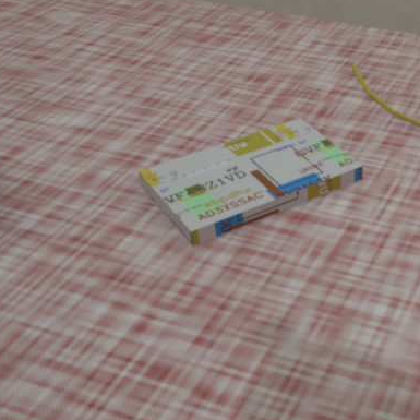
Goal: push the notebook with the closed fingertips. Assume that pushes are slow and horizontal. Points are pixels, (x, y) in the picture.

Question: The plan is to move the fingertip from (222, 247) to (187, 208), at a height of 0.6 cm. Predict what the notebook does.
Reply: It slides, and turns clockwise by about 20° (seen from above).
